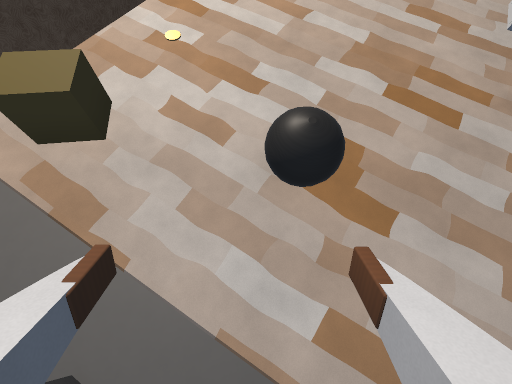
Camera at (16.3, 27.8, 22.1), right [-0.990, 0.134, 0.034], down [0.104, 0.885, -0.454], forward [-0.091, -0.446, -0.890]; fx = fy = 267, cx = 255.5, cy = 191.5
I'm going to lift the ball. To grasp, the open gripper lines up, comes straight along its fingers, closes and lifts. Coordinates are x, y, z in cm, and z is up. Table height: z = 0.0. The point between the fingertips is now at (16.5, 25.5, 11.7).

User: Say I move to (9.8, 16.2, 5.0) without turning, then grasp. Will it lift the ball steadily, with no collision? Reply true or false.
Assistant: false

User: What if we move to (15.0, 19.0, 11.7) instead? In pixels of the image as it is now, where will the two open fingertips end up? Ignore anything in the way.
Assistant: (159, 125) and (341, 129)

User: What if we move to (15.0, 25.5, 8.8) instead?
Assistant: (173, 268) and (360, 269)

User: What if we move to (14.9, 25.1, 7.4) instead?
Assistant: (181, 266) and (350, 267)

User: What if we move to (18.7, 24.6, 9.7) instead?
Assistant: (85, 256) and (285, 258)
